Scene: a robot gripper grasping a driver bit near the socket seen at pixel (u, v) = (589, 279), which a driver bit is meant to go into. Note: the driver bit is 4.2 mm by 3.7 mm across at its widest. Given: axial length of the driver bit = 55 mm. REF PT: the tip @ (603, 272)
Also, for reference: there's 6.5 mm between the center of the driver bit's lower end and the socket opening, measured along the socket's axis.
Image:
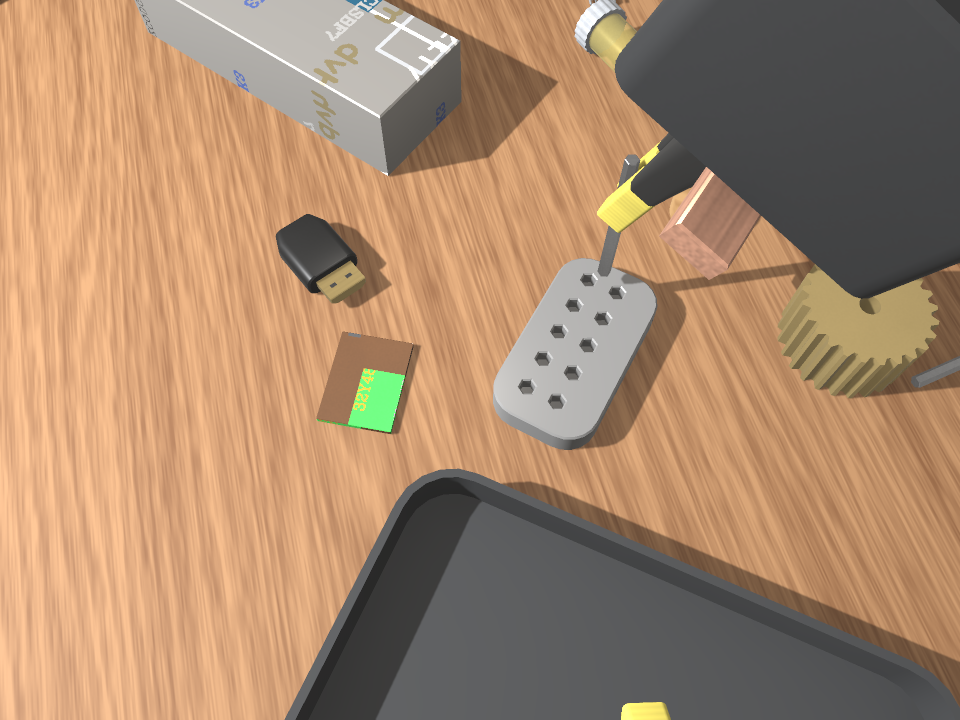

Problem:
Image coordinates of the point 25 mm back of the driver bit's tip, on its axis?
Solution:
(615, 226)
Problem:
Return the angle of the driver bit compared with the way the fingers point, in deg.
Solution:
23
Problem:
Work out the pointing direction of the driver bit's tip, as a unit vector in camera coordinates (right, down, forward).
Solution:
[-0.01, 0.45, 0.89]
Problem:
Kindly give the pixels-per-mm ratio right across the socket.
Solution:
3.0
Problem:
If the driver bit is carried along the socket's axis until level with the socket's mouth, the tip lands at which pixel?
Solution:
(601, 283)
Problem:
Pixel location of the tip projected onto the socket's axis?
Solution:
(591, 268)
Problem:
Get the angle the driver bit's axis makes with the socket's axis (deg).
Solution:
0
